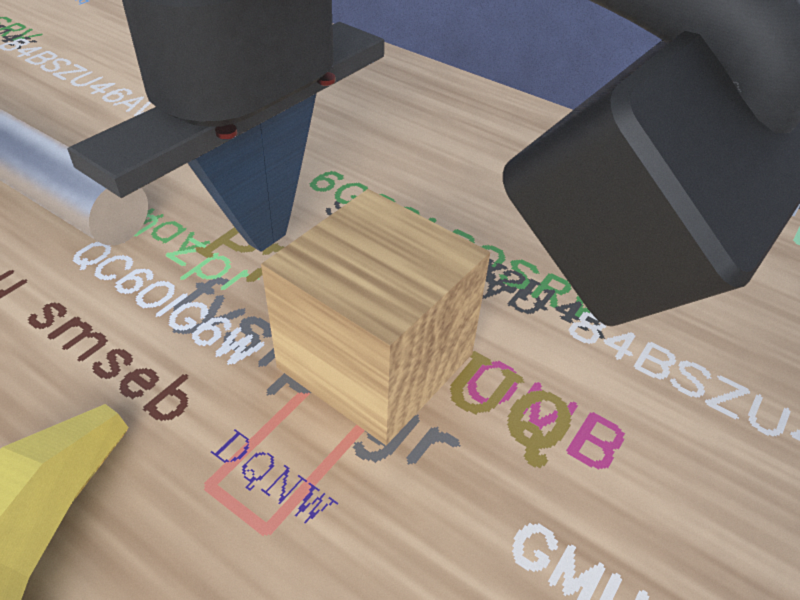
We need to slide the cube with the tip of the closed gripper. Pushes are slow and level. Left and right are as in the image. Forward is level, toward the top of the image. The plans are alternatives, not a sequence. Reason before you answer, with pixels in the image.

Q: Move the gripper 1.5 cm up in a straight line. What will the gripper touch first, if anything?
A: Path of the gripper's tip: (267, 241) to (262, 202)
Height above the table: 0.9 cm to 2.4 cm
Nothing is in the way.
Answer: Nothing

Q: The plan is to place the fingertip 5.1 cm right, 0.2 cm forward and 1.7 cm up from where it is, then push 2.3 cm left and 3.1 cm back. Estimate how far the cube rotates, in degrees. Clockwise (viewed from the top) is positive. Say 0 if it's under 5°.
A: Center of mass: (376, 313)
Path: (436, 197) to (351, 266)
Looking along the push, its line passes 1.2 cm right of the center of mass.
Pushing on the right turns it counterclockwise.
Answer: -33

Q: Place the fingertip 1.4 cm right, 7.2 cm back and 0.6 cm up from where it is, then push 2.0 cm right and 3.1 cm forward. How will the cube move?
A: Center of mass: (376, 313)
Path: (283, 428) to (373, 328)
The line of the push goes through the center of mass.
That leaves almost no lever to turn it.
Answer: It slides along with almost no turn.
